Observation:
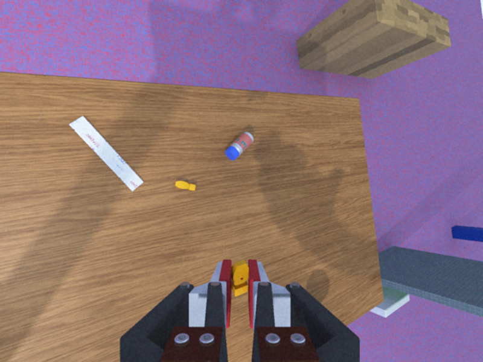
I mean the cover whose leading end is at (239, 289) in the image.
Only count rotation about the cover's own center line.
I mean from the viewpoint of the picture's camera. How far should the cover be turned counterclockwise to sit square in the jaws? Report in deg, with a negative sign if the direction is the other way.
-23
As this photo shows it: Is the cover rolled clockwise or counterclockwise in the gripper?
Counterclockwise
